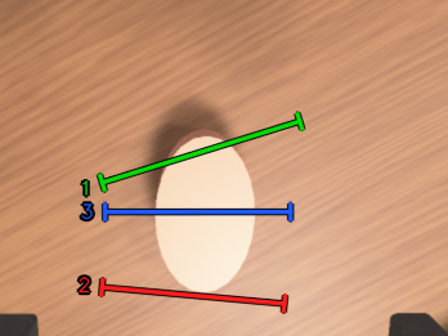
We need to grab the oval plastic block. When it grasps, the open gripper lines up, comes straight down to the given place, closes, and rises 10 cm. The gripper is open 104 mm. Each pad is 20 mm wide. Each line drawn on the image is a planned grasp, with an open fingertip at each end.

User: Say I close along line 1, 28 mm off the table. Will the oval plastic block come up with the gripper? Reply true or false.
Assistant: false
